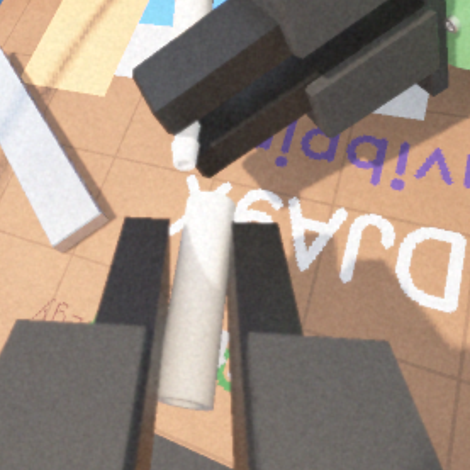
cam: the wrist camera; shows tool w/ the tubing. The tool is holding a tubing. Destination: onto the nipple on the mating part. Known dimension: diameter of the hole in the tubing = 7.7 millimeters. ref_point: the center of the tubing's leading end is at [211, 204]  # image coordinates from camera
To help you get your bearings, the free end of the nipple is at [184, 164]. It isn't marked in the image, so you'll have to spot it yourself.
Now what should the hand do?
Swing the tubing's tail end 6° right, pivoting on its leading end. Shift the tubing 7.4 mm left and 1.4 mm toward the camera. Then slide it straight on.
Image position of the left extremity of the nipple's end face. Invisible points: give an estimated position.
[173, 164]
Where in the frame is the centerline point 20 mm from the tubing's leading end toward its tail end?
[200, 278]
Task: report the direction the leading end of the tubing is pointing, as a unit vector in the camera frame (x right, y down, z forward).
[0.18, -0.83, 0.54]
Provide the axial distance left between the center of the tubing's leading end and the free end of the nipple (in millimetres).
10.8
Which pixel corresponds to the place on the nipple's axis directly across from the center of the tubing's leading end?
[182, 200]
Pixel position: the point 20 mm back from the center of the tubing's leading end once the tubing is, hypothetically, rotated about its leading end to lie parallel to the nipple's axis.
[210, 279]
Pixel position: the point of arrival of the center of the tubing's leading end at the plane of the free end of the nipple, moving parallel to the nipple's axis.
[212, 168]
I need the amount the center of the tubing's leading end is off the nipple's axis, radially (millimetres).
7.5
